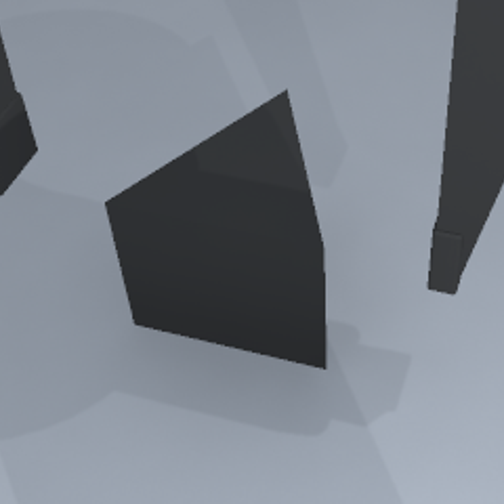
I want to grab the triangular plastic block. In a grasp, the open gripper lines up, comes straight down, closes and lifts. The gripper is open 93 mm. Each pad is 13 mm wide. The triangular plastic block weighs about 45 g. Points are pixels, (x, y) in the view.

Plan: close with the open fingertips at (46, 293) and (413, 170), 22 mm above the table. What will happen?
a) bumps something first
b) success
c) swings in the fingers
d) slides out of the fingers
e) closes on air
b
